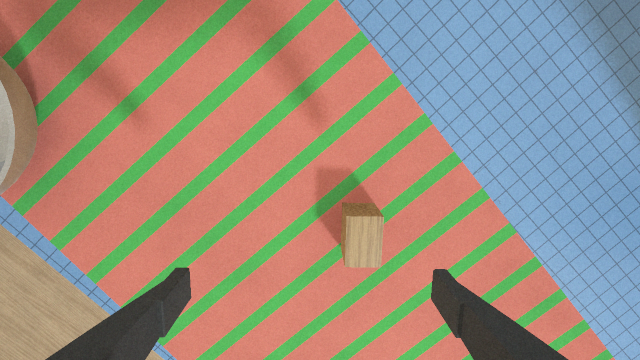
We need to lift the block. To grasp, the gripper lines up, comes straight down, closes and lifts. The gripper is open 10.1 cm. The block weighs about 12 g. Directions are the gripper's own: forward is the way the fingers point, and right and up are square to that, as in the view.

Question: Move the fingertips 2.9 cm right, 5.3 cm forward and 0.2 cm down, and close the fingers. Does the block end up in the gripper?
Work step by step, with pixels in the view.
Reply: Open fingertips: [274, 242] and [449, 243]
Their height above the table: 3.3 cm
Way in: clear.
Between the pads: nothing. They close 0.2 cm short of it.
Answer: No
